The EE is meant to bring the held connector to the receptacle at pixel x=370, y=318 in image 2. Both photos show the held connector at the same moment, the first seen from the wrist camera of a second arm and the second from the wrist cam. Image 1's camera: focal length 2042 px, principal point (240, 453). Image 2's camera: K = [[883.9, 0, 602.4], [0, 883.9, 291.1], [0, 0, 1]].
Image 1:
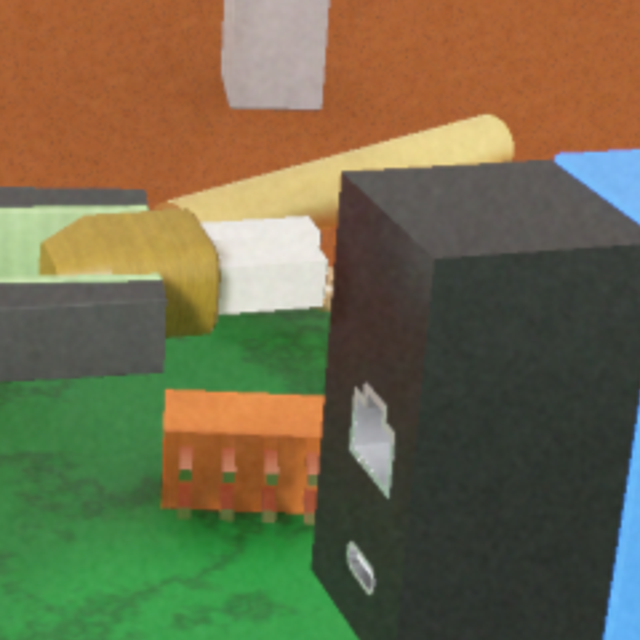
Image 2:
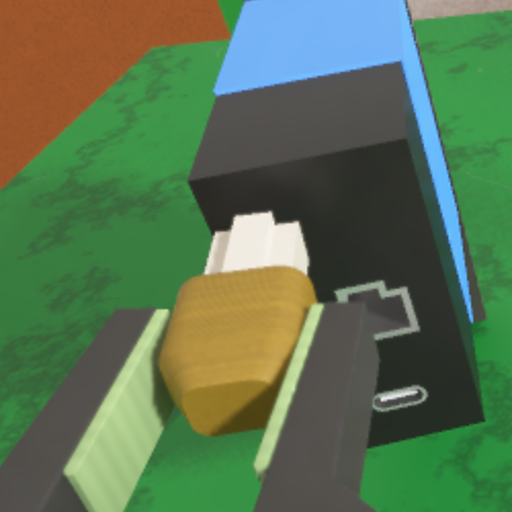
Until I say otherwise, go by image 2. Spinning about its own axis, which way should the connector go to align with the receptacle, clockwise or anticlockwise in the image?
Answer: It should go anticlockwise.
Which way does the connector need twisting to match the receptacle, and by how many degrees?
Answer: Counterclockwise, 5°
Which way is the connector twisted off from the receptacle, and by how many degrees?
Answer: Clockwise, 5°
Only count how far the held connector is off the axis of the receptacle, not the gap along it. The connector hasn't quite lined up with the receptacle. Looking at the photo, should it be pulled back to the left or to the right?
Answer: It should be pulled back to the right.
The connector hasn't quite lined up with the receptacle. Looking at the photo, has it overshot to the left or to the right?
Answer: It has overshot to the left.
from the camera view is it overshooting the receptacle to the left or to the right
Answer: to the left
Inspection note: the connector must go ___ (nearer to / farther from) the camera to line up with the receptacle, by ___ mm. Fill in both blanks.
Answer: Farther from, 17 mm
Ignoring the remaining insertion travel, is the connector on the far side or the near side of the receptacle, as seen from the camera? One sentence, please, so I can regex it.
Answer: It is on the near side.
